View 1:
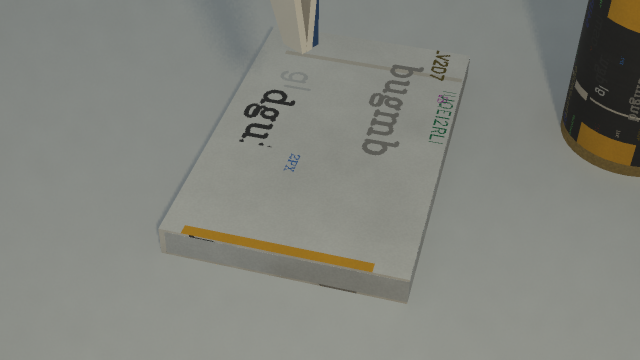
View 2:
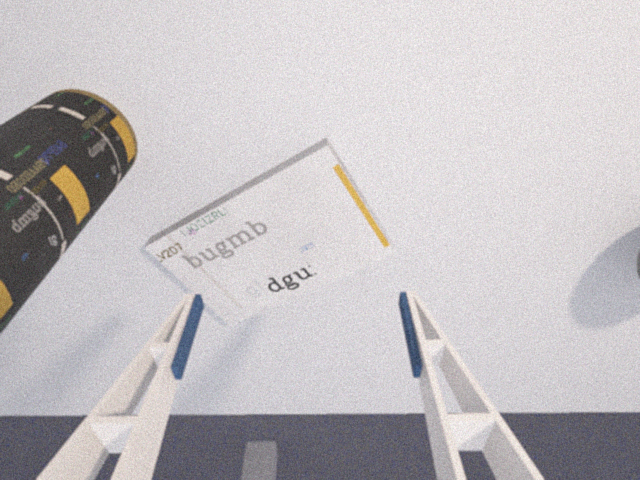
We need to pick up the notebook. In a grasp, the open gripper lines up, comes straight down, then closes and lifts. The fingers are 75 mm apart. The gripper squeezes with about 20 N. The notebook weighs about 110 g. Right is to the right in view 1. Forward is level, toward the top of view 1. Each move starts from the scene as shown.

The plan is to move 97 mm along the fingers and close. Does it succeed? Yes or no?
No

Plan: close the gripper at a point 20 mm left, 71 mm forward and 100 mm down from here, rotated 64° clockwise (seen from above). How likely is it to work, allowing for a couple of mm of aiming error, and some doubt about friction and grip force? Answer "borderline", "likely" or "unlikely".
unlikely
